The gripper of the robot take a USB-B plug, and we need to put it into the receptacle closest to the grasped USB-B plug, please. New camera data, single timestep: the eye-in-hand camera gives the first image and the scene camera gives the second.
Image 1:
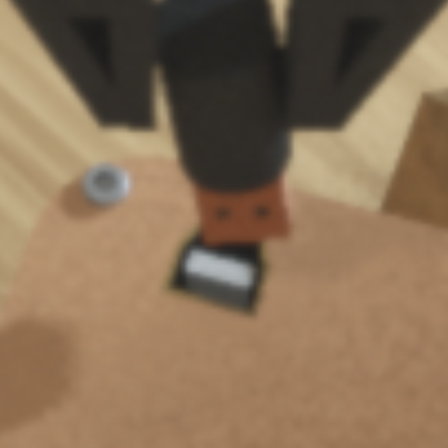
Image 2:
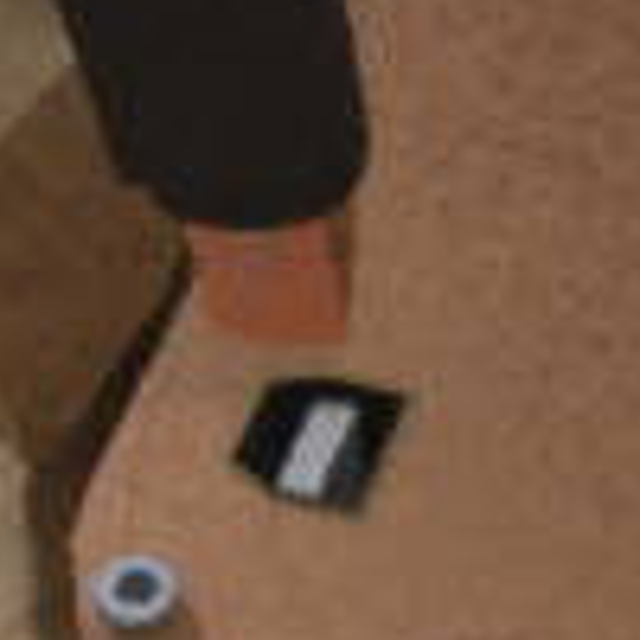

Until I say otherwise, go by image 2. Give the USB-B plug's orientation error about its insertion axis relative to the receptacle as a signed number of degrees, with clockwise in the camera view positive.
-16°
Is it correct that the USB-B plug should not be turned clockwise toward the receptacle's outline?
No
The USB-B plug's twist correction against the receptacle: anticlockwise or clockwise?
The twist correction is clockwise.
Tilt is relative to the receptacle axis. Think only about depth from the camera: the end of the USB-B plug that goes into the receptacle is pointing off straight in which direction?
Away from the camera
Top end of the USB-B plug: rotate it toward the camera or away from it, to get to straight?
Away
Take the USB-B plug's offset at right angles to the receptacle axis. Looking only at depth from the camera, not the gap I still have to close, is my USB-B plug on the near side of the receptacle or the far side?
It's on the far side.
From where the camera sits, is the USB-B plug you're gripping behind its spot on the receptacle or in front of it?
Behind
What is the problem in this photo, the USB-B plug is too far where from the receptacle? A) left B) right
A
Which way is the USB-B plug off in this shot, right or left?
It's off to the left.
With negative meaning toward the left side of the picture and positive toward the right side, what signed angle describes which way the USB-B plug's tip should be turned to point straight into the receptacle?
-4°
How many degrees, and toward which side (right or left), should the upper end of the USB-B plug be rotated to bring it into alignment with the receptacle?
4° to the right
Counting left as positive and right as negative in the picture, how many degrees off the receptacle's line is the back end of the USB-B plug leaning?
4°
